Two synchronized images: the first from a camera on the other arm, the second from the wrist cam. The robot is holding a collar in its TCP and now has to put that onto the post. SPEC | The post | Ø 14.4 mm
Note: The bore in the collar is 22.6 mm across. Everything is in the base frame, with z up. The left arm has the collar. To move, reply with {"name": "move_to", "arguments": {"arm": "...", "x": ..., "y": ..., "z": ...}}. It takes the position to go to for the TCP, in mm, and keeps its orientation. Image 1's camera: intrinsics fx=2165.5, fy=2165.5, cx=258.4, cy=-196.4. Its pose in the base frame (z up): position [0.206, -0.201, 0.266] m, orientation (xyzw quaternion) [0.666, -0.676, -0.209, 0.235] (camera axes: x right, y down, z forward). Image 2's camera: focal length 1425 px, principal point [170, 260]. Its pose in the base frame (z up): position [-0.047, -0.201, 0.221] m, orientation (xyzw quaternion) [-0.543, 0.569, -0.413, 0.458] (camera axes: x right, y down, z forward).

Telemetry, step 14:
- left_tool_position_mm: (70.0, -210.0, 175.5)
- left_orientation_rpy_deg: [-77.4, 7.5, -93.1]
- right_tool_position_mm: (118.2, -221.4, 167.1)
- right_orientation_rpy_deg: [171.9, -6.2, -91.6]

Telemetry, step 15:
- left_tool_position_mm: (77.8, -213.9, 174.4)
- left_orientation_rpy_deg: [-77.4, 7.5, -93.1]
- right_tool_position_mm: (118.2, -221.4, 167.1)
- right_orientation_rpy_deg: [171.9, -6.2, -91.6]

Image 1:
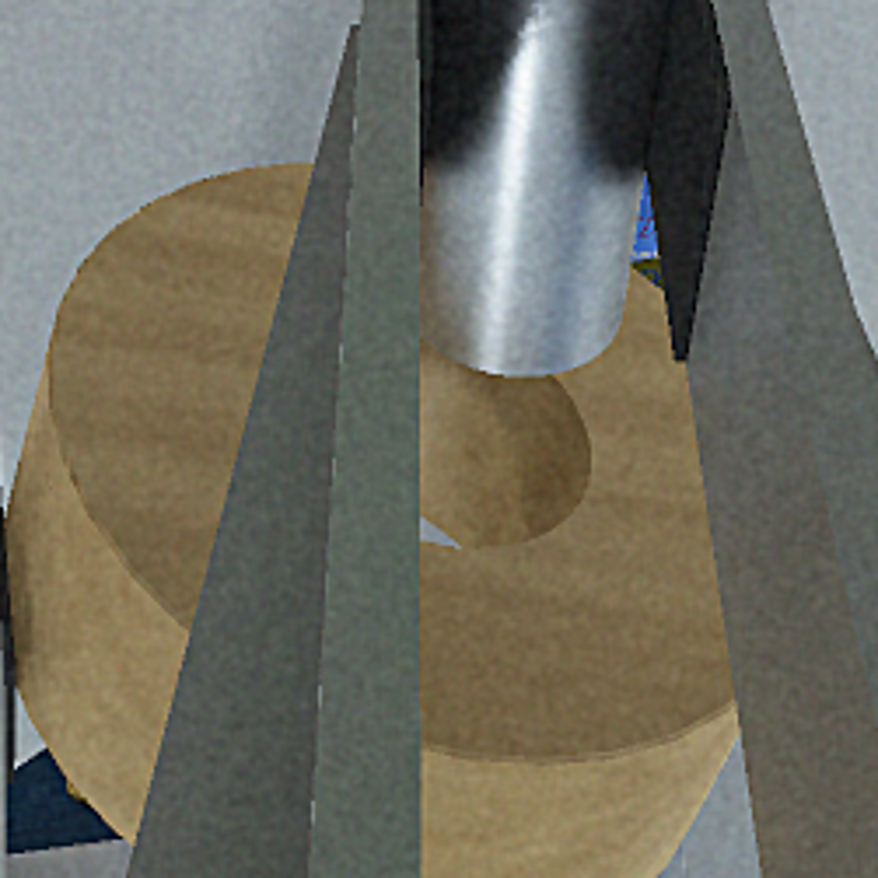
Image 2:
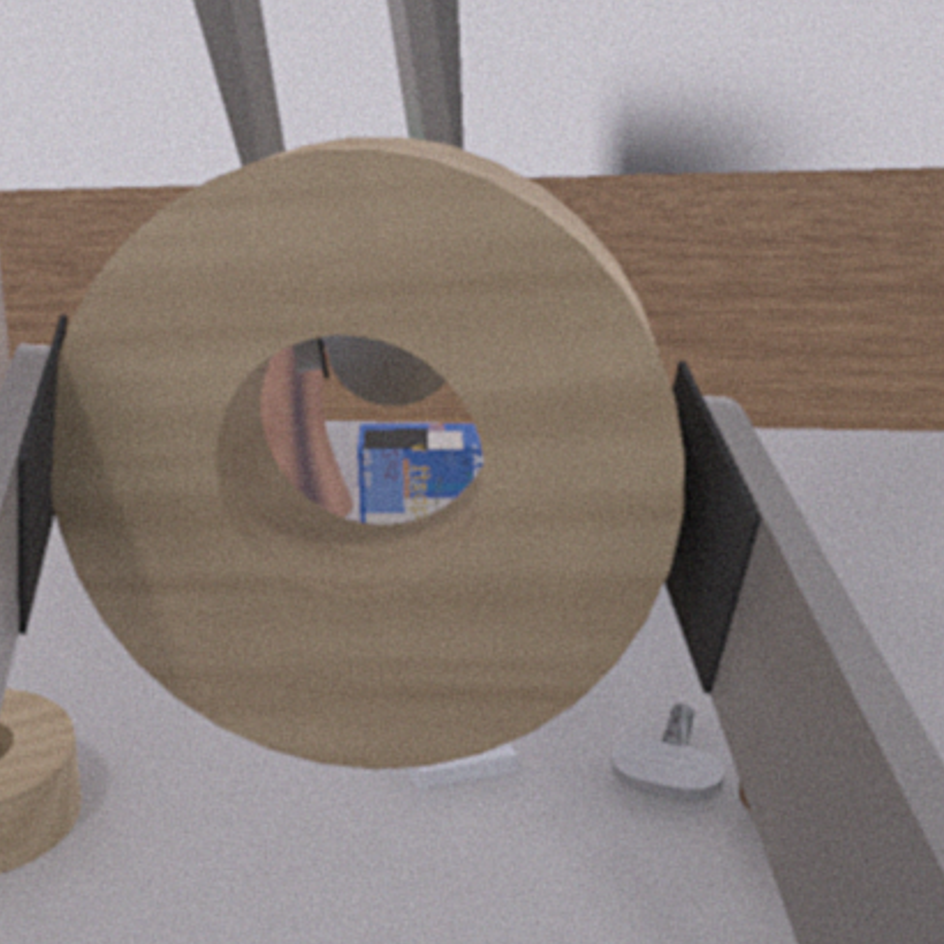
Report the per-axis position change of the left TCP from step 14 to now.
(7.8, -3.9, -1.1)
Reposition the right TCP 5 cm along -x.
{"name": "move_to", "arguments": {"arm": "right", "x": 68.2, "y": -221.4, "z": 167.1}}
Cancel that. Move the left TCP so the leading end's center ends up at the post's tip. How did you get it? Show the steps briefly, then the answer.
Now at (77.8, -213.9, 174.4)
Move by (14.9, -4.0, 2.3)
x: 77.8 + 14.9 = 92.7
y: -213.9 - 4.0 = -217.9
z: 174.4 + 2.3 = 176.7
Answer: {"name": "move_to", "arguments": {"arm": "left", "x": 92.7, "y": -217.9, "z": 176.7}}
